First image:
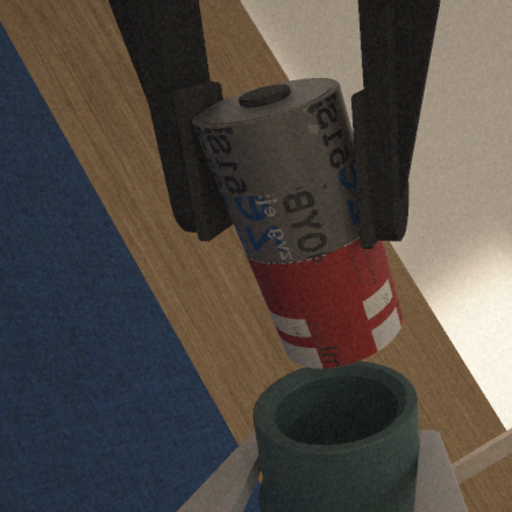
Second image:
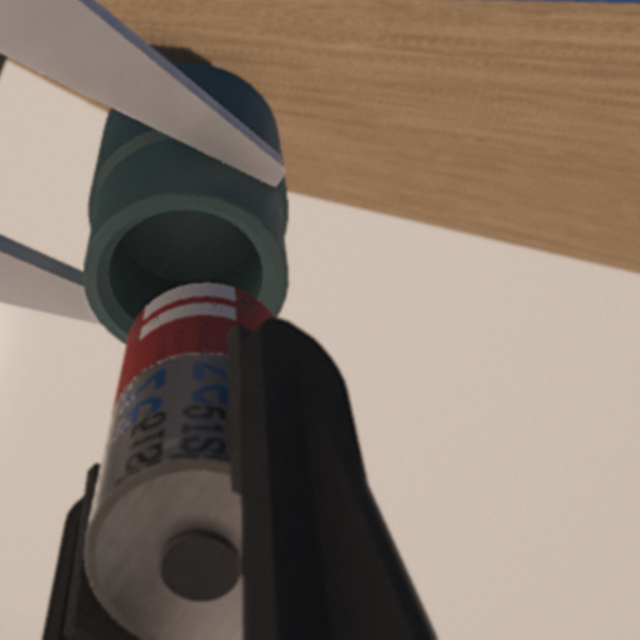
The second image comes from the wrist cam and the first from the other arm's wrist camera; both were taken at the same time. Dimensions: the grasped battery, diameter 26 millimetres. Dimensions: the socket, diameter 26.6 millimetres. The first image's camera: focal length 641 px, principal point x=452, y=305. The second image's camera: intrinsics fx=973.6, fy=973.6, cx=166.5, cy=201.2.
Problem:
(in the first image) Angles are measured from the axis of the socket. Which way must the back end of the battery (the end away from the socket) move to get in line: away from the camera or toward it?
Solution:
Away from the camera
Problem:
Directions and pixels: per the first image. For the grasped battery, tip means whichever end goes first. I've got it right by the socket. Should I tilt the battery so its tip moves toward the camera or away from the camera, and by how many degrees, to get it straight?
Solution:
Tip toward the camera, 5.0°
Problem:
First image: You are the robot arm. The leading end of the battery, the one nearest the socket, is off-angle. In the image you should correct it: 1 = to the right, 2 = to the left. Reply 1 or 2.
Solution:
2
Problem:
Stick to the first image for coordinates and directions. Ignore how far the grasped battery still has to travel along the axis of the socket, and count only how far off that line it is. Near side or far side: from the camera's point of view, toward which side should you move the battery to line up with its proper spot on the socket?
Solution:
Near side
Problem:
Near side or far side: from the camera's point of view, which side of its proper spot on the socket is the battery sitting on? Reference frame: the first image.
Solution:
Far side
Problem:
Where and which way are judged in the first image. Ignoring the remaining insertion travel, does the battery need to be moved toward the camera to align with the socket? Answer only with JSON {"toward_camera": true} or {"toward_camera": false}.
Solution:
{"toward_camera": true}
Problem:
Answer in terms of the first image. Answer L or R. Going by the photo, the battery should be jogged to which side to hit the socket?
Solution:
L
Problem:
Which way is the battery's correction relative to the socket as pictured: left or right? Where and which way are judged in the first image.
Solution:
Left
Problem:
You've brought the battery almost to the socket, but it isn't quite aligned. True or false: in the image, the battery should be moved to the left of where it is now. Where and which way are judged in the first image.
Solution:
True
